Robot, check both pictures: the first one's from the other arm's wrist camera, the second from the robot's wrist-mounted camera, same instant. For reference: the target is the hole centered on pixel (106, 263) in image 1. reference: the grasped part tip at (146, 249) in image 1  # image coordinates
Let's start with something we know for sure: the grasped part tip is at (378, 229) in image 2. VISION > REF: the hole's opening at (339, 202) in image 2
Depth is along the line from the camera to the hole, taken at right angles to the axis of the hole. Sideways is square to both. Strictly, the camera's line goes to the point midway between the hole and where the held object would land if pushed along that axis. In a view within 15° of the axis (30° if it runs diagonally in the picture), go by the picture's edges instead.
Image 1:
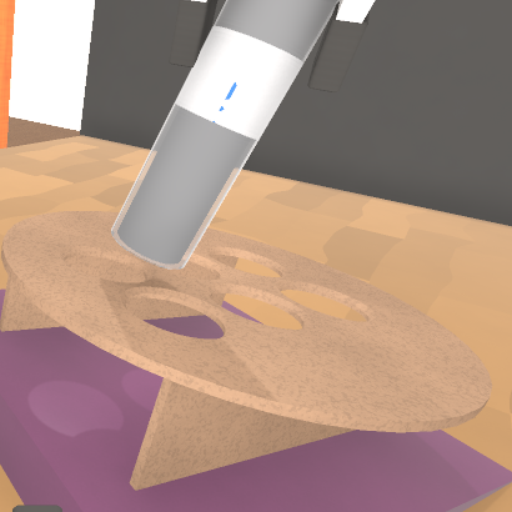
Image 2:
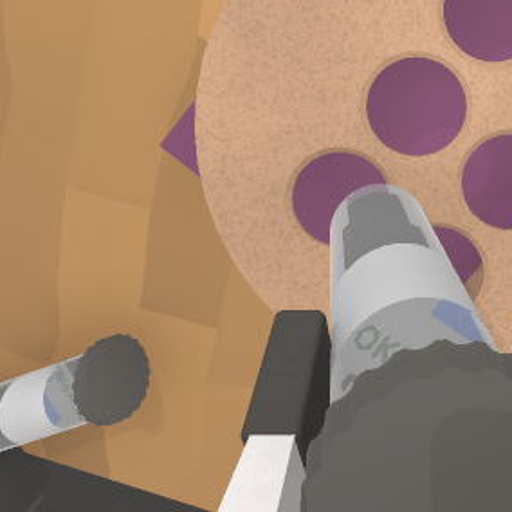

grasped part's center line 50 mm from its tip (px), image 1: (218, 116)
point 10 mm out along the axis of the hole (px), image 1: (112, 238)
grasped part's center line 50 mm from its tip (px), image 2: (399, 312)
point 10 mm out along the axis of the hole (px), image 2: (333, 212)
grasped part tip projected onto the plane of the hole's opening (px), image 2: (382, 216)
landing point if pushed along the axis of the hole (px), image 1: (138, 277)
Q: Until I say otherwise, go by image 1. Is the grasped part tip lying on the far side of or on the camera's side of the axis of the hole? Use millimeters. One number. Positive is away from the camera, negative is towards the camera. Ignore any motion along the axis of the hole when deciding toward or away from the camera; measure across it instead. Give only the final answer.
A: -7.0
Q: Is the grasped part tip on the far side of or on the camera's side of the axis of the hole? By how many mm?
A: camera's side, 7.0 mm
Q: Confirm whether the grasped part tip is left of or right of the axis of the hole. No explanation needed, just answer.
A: right
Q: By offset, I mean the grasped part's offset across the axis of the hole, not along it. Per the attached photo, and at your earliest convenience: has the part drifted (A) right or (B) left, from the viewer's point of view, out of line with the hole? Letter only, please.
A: A
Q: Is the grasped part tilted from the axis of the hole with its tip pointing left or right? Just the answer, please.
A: left
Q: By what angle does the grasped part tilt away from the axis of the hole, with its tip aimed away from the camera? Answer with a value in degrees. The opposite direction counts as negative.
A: 1
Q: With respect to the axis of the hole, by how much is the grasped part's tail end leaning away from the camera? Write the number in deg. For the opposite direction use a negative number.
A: -1
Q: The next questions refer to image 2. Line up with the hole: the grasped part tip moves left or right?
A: left
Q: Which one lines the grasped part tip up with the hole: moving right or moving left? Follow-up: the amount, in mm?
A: left, 14.5 mm
